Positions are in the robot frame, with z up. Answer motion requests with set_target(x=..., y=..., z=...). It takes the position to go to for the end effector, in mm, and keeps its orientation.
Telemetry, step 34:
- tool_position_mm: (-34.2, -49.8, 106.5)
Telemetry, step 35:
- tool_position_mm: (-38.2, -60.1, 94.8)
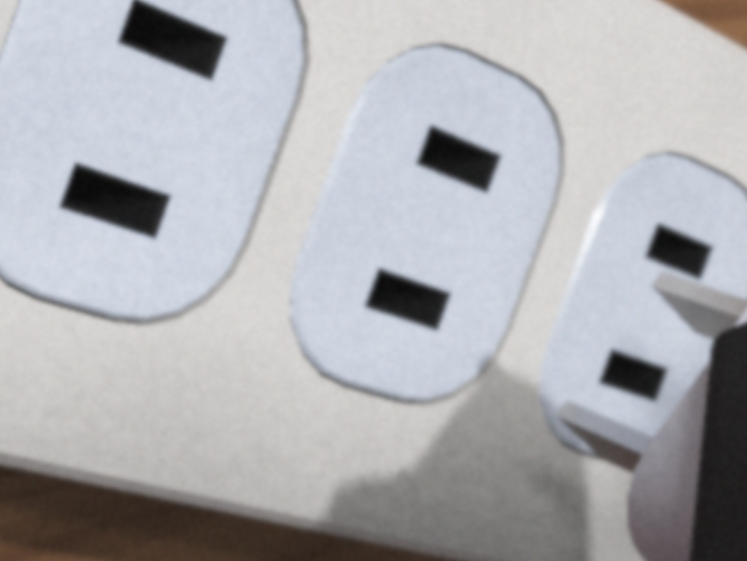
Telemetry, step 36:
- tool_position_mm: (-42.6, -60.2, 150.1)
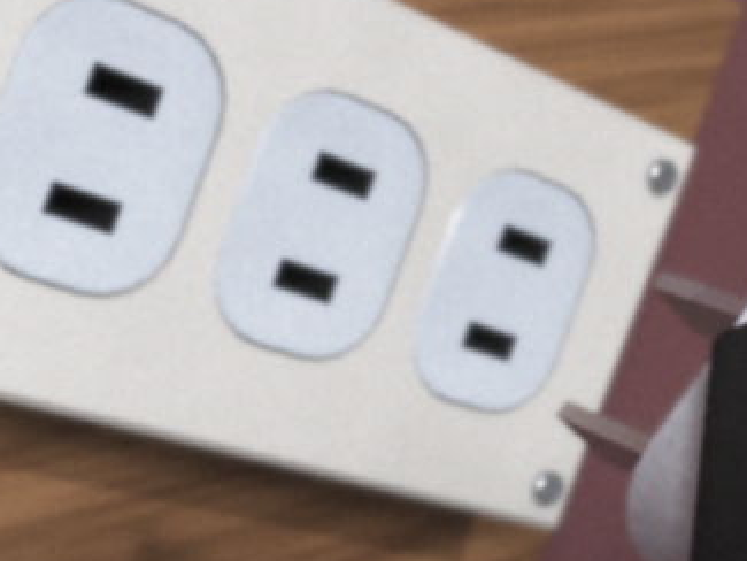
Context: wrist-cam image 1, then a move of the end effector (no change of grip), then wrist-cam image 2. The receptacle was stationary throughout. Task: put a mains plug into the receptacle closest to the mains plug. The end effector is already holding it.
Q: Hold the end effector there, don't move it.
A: set_target(x=-42.6, y=-60.2, z=150.1)
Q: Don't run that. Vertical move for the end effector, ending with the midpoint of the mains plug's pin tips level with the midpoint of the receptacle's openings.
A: set_target(x=-42.6, y=-60.2, z=69.3)
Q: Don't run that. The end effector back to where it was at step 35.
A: set_target(x=-38.2, y=-60.1, z=94.8)
